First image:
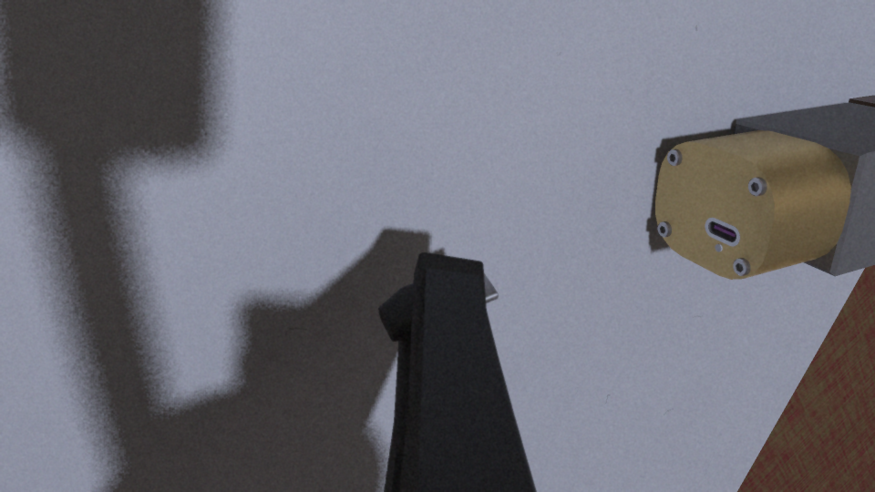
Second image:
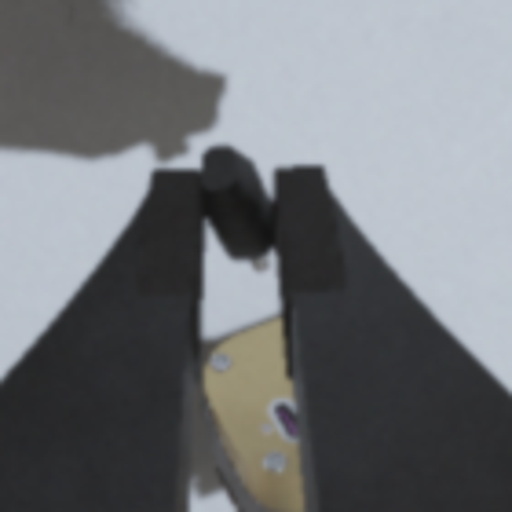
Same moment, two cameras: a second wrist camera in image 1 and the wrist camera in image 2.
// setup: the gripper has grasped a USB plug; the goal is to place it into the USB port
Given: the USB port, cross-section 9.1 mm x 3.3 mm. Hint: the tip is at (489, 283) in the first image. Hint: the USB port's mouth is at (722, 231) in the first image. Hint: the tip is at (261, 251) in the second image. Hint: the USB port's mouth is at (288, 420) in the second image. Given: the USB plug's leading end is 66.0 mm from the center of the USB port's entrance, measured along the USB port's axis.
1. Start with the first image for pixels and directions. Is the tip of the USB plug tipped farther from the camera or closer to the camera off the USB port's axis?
Closer
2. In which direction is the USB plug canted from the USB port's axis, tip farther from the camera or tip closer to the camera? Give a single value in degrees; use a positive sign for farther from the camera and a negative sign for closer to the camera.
-6
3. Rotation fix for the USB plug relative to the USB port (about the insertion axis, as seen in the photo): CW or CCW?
CCW
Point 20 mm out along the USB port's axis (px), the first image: (659, 246)
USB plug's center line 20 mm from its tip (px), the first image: (404, 316)
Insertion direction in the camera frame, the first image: [0.91, -0.18, 0.37]
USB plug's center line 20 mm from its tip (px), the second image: (226, 183)
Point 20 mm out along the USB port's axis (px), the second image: (282, 380)
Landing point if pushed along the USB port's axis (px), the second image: (286, 416)
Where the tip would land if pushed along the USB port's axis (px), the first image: (719, 230)
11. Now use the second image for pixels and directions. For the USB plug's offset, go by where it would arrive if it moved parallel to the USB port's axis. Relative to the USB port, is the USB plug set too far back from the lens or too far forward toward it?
Too far back from the lens, 0.9 mm.
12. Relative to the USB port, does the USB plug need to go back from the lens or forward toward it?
Forward toward the lens, 0.9 mm.
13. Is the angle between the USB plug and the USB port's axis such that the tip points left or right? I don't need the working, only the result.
Right
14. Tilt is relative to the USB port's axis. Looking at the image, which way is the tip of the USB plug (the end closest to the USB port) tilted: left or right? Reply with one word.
right
